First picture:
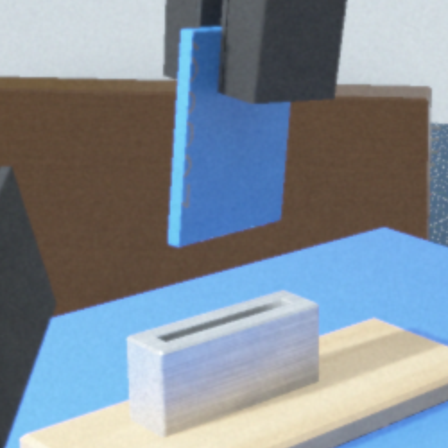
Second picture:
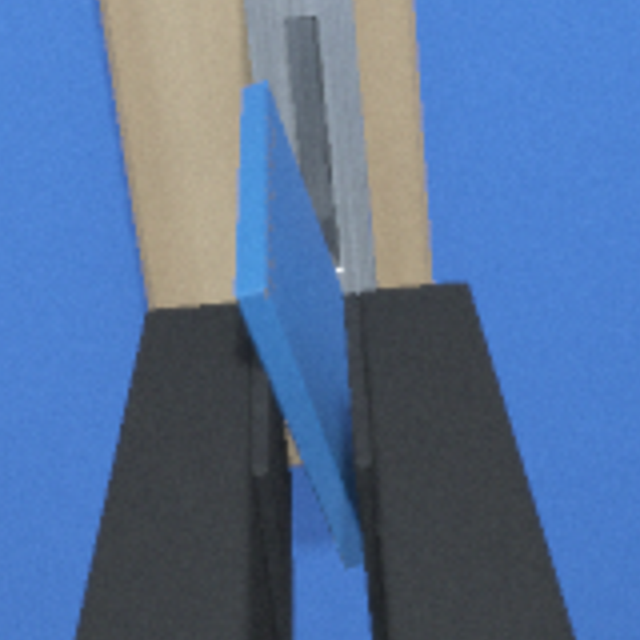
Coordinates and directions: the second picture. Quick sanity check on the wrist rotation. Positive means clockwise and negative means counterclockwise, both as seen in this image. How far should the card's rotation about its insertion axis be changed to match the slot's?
12.3°
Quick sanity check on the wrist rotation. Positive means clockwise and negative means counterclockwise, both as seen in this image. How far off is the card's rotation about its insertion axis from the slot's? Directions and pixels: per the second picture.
-12.3°
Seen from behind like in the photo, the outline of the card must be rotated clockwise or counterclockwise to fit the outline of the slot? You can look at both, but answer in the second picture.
clockwise
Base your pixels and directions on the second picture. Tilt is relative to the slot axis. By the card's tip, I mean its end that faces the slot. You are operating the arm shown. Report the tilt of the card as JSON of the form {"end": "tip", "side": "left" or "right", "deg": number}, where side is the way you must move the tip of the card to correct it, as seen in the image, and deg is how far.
{"end": "tip", "side": "left", "deg": 2.7}
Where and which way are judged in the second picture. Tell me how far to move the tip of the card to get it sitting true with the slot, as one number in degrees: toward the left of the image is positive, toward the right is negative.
2.7°
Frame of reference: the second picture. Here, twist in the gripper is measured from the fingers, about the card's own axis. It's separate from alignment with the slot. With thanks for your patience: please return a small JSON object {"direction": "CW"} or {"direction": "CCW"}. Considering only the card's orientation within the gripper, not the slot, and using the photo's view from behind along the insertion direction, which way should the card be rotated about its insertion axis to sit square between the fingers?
{"direction": "CW"}
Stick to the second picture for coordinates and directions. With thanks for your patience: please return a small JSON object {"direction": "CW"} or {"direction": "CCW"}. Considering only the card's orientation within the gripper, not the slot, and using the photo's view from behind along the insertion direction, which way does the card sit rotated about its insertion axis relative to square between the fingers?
{"direction": "CCW"}
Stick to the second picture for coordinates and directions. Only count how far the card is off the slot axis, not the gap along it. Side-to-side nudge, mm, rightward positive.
1.9 mm
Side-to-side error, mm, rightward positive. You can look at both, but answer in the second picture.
-1.9 mm
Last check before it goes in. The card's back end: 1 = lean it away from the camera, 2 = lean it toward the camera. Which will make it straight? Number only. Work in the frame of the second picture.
2
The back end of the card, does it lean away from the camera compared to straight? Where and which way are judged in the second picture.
Yes
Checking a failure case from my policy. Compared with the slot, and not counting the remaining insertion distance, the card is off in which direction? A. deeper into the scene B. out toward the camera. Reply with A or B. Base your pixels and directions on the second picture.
B
